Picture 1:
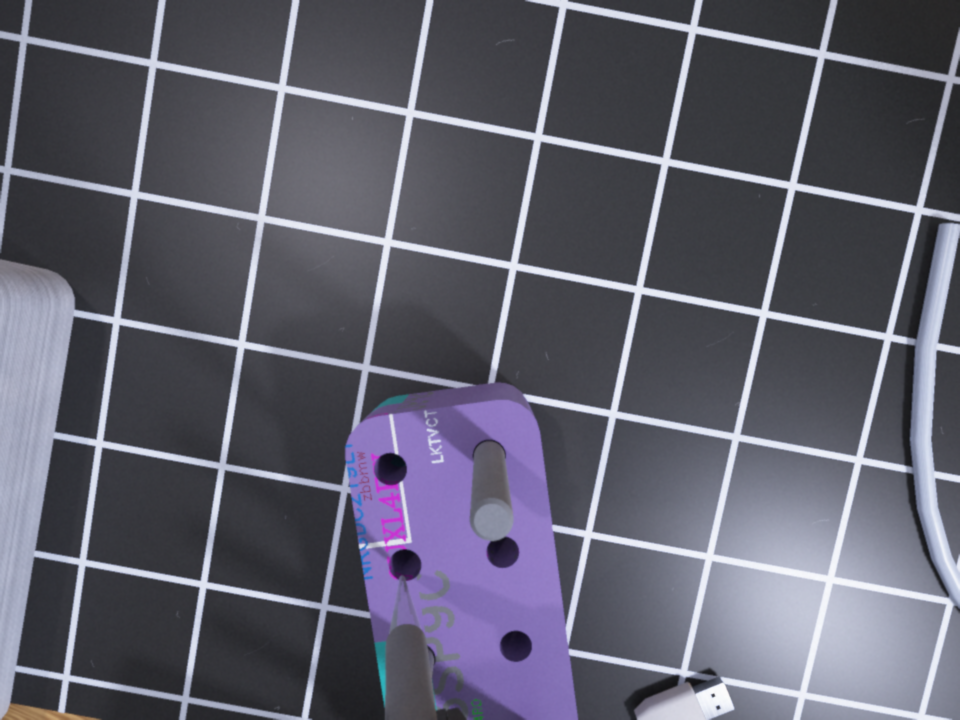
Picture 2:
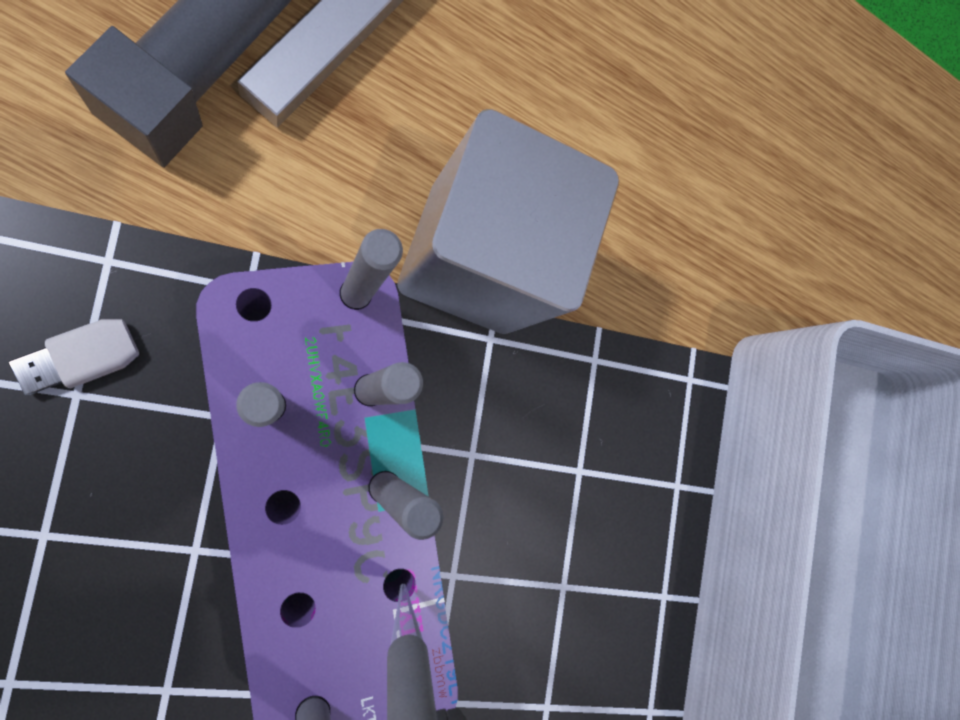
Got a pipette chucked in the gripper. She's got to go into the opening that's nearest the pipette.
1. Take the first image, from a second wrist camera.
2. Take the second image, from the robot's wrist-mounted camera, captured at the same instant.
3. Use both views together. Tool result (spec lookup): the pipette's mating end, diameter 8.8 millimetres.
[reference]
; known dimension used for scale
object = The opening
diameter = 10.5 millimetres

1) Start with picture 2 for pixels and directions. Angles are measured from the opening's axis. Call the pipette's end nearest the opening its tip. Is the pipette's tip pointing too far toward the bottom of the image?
No

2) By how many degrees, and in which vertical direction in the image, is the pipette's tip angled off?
5° up

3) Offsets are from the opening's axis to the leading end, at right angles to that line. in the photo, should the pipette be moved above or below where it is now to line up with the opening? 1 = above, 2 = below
2

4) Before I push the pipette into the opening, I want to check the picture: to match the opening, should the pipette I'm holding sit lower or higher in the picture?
lower

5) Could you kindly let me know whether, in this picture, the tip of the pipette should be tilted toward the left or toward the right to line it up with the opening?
The tip should be tilted toward the left.

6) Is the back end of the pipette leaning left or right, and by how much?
Left, 8°
